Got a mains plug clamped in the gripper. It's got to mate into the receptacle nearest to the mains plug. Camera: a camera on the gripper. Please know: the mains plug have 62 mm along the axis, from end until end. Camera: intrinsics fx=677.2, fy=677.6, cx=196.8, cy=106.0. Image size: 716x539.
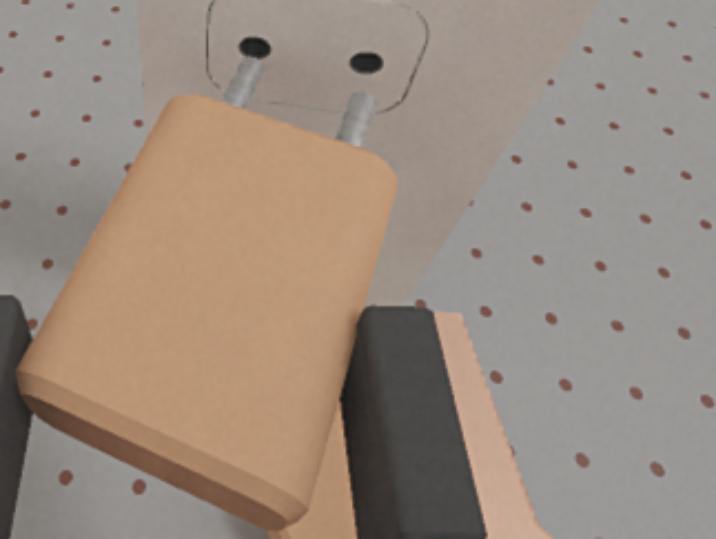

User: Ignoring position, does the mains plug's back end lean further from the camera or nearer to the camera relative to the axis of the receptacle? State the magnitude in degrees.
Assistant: 0.0 degrees

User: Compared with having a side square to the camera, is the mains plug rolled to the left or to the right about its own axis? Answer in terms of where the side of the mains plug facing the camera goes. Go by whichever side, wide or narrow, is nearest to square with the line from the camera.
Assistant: Left

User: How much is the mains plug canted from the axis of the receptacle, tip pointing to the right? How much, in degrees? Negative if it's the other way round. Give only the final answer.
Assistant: 12.8
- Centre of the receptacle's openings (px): (310, 55)
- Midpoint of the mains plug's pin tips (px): (307, 81)
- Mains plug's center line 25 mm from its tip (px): (256, 204)
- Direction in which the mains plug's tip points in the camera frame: [0.39, -0.73, 0.56]
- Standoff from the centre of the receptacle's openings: 5.8 mm
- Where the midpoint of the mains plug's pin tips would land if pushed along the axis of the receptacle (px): (309, 55)
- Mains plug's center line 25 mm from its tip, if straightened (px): (294, 212)
